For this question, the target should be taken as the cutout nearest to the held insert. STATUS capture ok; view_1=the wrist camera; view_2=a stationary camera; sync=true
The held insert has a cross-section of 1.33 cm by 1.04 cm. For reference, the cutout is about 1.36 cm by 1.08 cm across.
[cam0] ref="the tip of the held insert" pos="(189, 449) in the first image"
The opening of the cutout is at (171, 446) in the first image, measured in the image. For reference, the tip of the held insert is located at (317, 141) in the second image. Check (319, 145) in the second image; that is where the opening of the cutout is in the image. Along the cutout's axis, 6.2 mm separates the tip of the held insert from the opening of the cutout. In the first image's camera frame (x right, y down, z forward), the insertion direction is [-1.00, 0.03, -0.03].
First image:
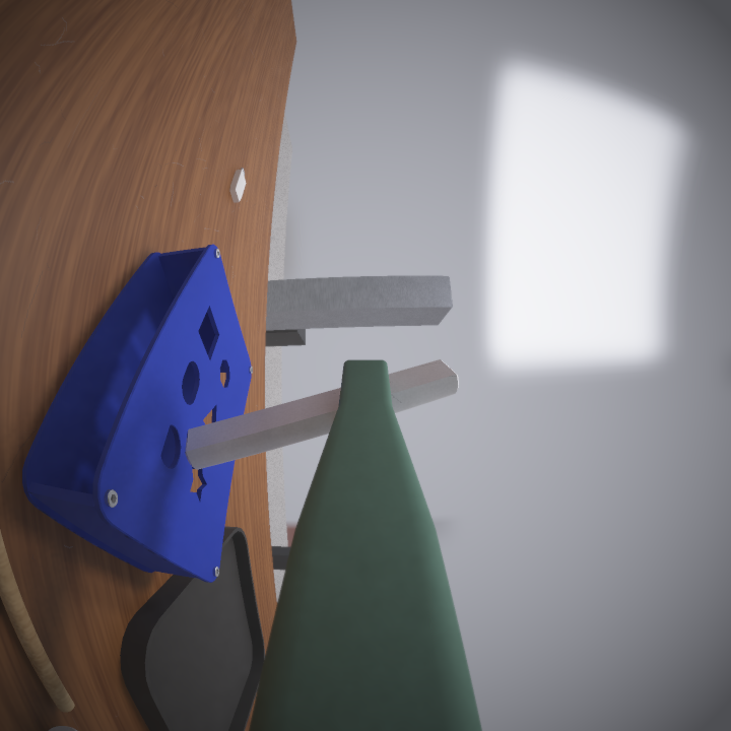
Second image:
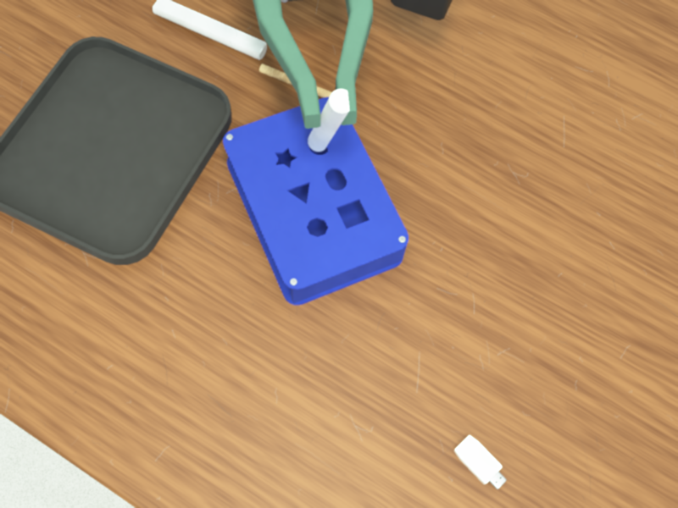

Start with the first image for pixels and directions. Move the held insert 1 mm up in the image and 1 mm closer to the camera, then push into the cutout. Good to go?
Not yet. Swing the held insert's tail end 15° down in the image and 8° closer to the camera, pivoting on its tip. Roll it 17° counterclockwise, as seen from its tail end. Then make that move, and push it straight in.

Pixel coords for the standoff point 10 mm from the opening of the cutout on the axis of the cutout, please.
(198, 447)

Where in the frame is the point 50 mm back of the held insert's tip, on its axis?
(341, 407)

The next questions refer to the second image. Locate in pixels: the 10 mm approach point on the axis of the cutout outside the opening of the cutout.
(320, 137)

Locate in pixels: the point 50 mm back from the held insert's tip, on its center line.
(330, 120)

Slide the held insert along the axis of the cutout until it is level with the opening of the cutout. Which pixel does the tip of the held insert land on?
(317, 146)

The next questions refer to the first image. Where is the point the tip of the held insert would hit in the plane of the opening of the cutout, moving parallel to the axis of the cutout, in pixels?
(172, 448)

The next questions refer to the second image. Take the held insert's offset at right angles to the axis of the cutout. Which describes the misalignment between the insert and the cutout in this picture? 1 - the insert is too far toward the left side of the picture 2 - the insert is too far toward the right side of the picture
1

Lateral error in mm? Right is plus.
-1 mm
